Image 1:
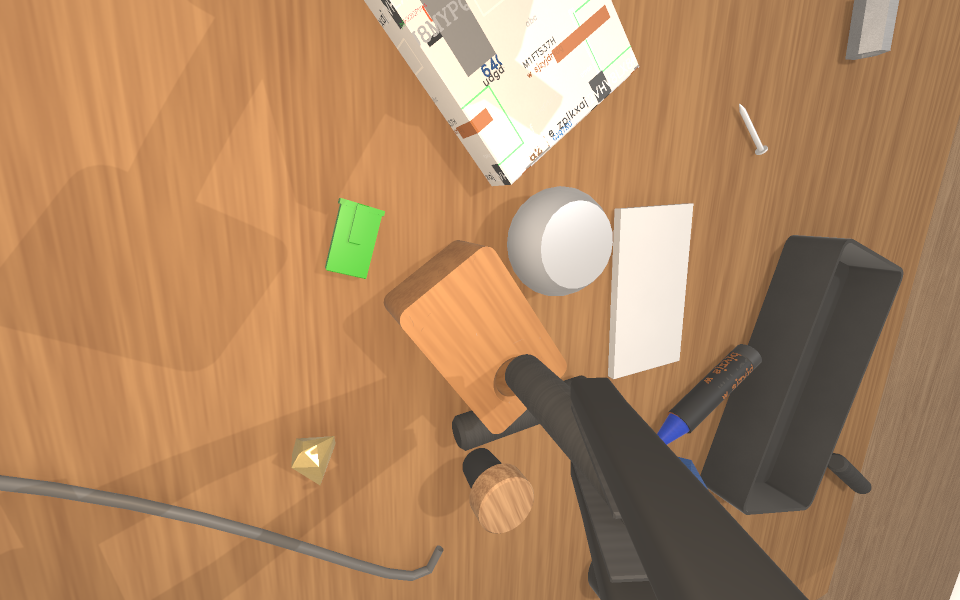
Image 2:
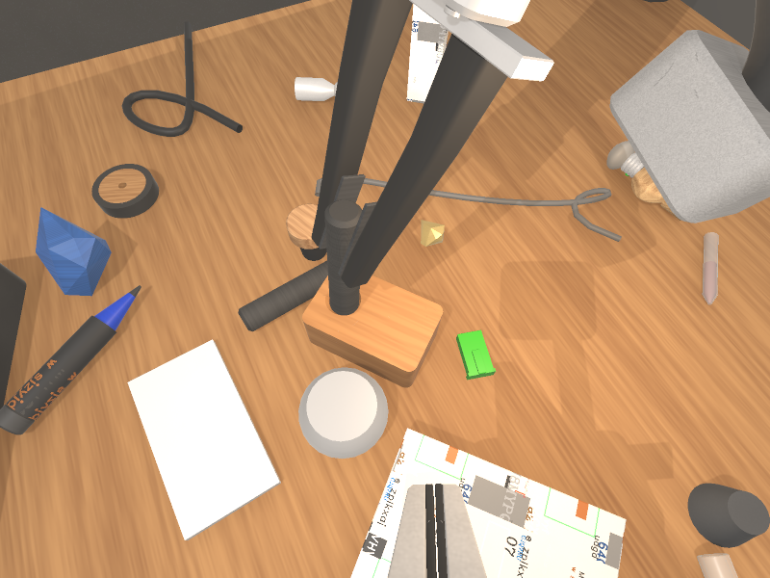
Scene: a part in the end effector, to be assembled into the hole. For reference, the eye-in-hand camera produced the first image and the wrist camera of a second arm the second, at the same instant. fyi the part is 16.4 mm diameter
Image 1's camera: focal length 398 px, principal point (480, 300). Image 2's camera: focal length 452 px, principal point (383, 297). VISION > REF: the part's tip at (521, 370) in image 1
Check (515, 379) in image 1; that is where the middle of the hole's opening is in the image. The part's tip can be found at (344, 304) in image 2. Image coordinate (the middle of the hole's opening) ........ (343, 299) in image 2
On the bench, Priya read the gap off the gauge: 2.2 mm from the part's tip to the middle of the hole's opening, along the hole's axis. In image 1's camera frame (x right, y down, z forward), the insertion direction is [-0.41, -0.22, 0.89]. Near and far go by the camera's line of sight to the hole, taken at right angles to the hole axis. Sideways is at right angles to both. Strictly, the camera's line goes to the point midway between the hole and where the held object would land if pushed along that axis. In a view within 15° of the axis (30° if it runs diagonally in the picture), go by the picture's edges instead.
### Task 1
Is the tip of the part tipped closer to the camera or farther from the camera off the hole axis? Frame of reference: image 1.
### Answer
farther

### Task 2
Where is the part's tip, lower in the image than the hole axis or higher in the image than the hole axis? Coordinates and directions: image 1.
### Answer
higher

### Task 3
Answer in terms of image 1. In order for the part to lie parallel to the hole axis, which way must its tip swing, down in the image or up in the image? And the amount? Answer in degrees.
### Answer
5° down

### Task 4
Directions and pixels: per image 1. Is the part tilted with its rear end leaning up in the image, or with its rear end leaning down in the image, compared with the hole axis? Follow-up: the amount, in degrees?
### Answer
5° down

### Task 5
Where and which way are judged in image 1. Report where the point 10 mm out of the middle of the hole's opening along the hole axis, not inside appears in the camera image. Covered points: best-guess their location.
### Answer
(527, 389)

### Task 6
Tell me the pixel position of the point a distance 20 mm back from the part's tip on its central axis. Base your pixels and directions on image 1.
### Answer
(544, 394)

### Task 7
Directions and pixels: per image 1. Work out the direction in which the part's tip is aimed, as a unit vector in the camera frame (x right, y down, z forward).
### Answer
[-0.33, -0.27, 0.91]

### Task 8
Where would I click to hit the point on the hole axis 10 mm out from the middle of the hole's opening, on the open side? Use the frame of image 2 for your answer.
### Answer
(342, 290)

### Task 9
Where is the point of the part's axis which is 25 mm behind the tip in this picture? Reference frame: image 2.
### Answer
(344, 279)

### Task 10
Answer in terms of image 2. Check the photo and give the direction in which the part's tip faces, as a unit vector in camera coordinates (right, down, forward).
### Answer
[-0.07, 0.54, 0.84]

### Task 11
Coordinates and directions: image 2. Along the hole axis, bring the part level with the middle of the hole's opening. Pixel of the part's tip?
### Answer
(344, 306)

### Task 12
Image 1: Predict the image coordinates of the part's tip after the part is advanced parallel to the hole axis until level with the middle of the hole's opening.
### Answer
(518, 368)

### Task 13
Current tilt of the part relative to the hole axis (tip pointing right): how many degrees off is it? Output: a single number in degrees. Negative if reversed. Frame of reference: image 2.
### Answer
-4
